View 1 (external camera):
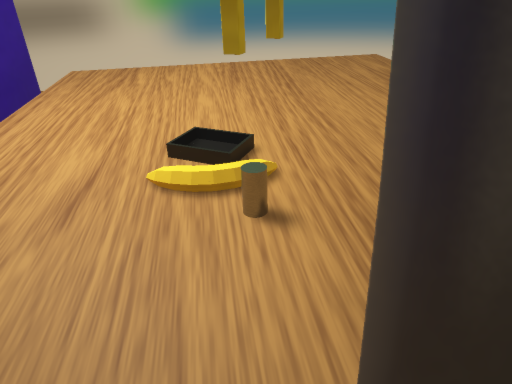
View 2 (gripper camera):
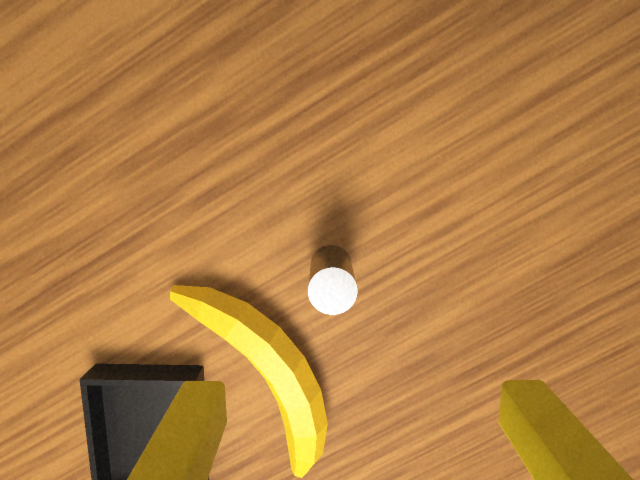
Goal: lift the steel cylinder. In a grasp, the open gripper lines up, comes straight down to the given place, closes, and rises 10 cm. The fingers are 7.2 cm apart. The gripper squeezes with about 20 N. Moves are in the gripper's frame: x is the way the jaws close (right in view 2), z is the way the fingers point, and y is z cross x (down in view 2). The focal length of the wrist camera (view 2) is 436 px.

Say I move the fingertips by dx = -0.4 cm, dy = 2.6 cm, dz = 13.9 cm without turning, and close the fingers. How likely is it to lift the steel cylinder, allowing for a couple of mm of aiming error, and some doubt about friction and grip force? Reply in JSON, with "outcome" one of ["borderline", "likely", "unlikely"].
{"outcome": "unlikely"}

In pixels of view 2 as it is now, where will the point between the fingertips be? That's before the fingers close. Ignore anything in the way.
[333, 303]

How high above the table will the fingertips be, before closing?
2.4 cm

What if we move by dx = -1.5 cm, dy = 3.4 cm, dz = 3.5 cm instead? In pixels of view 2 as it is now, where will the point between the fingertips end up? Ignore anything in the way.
[311, 431]

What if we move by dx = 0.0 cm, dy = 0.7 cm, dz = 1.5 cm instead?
[358, 396]

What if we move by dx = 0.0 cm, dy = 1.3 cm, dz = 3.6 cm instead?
[353, 376]

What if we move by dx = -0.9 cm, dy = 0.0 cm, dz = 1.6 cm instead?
[327, 371]

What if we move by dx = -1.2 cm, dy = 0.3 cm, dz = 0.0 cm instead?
[318, 412]

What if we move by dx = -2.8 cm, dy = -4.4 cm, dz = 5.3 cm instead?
[274, 207]
